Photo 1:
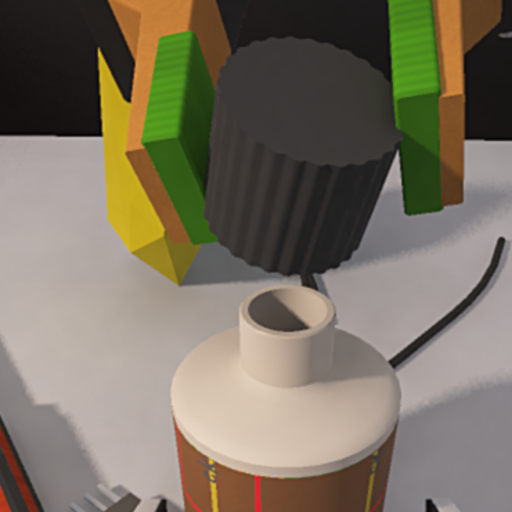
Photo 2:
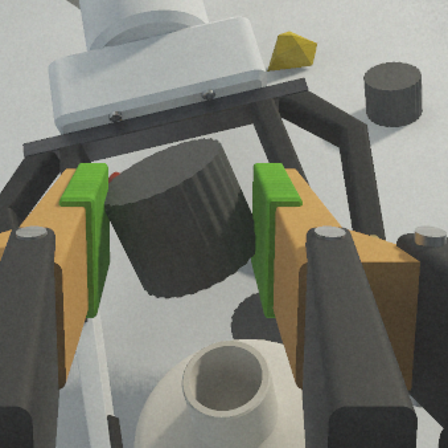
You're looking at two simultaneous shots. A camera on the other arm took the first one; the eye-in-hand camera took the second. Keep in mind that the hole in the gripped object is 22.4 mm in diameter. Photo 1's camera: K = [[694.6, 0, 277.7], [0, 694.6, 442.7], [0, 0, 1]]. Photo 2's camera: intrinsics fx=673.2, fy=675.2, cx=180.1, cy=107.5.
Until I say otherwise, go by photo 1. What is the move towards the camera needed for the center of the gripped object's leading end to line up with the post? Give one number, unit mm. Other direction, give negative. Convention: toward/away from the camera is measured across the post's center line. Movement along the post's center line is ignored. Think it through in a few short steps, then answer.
Photo 1: bottom at (284, 213), post at (287, 309)
Photo 2: bottom at (201, 258), post at (225, 376)
Let g be the gap along the axis, d the offset away from photo 1's camera, and s the offset to the right in photo 1
s ≈ -1.0 mm
In photo 1 it looks 16.2 mm out along the axis: 0.84 g + 0.54 d = 16.2
In photo 2 it looks 24.5 mm out along the axis: 0.6 g - 0.8 d + 0.06 s = 24.5
Solving: g = 26.3 mm, d = -11.0 mm
Answer: -11.0
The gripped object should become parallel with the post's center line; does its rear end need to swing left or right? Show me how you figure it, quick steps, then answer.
Bottom at (284, 213)
20 mm back along its center line: (310, 111)
If it were straight, that would be at (286, 88)
The difference has a component of 24.7 px right
At about 6.66 px/mm, that's 24.7 / 6.66 = 3.7 mm
Its rear end leans asin(3.7 / 20) = 11° that way, so its bottom points left
Answer: left
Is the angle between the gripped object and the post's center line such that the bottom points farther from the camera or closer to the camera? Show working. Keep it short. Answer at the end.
If it were straight, the gripped object would be seen about 65° from end-on
It's seen about 48° from end-on
Its rear end leans 65 - 48 = 17° closer to the camera, so its bottom points farther from the camera
Answer: farther
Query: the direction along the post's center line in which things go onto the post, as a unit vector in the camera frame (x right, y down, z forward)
[-0.01, 0.73, 0.69]
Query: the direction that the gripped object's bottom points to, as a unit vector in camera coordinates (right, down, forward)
[-0.19, 0.47, 0.86]
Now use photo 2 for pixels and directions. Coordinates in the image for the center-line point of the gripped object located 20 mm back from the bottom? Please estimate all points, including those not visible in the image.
(164, 178)
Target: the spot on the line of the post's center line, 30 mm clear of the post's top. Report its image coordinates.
(199, 283)
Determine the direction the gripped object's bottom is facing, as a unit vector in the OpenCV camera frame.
[0.40, 0.89, 0.22]
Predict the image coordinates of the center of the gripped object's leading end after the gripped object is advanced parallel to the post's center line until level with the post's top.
(222, 336)
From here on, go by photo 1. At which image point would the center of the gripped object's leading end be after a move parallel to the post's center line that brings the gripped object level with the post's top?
(282, 339)
